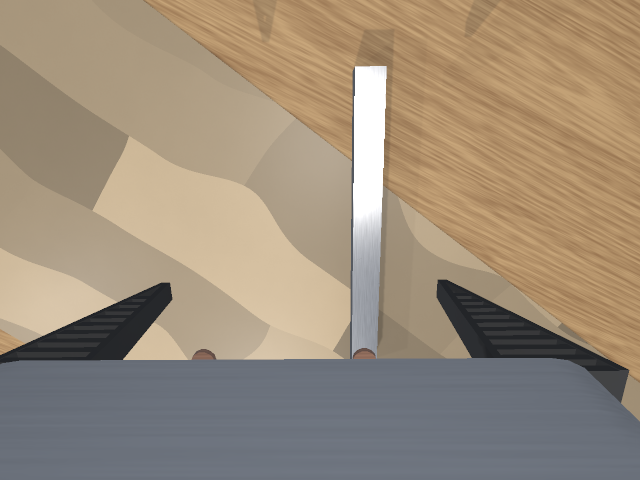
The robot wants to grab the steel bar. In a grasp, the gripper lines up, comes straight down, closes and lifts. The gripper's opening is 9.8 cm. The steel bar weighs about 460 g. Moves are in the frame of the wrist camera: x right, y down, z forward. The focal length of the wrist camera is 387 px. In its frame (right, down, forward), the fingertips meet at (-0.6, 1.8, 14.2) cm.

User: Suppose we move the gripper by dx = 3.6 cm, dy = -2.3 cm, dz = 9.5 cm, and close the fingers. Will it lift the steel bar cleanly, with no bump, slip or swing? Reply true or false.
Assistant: true
